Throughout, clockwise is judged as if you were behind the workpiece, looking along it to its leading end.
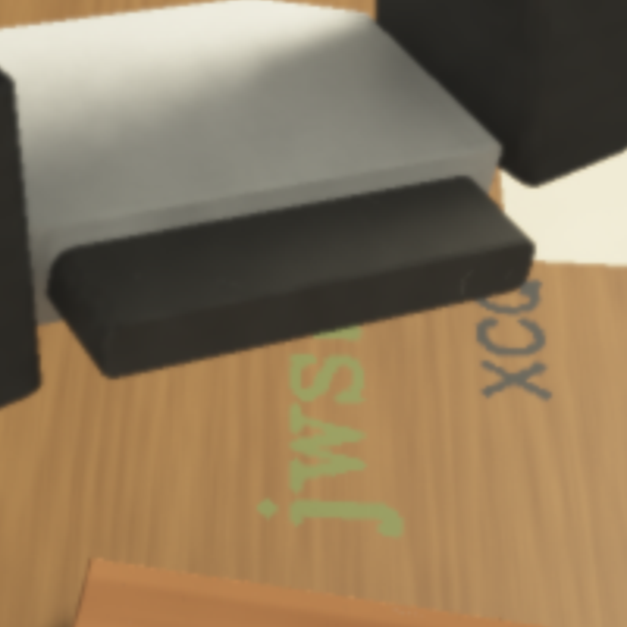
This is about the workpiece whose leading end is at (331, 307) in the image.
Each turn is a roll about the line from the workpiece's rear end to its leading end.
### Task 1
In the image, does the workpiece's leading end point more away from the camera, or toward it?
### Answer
Toward
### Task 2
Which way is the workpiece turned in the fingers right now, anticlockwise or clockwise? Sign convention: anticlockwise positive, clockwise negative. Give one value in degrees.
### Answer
9
